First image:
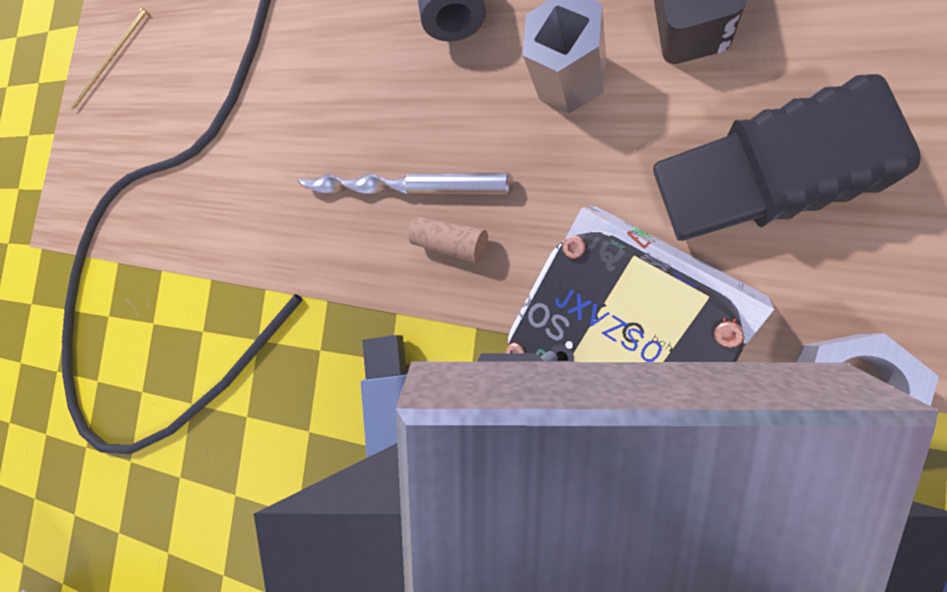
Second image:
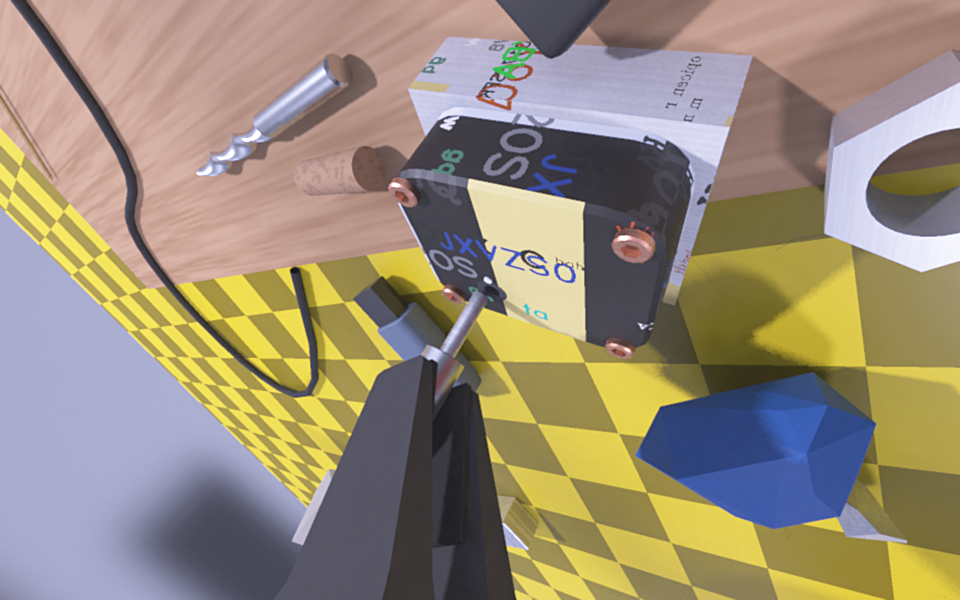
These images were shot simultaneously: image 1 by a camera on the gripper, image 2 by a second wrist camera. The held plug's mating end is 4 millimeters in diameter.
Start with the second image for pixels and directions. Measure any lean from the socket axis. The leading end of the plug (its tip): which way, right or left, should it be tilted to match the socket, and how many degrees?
Left, 2°

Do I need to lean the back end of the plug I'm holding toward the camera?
Yes.

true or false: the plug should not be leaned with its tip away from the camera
false

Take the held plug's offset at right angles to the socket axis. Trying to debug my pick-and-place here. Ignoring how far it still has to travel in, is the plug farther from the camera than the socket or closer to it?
Farther

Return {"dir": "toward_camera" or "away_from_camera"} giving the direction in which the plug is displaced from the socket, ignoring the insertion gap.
{"dir": "away_from_camera"}

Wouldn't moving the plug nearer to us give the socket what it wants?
Yes

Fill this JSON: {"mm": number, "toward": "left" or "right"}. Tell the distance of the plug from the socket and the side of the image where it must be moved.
{"mm": 1.7, "toward": "right"}

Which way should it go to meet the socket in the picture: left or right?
Right
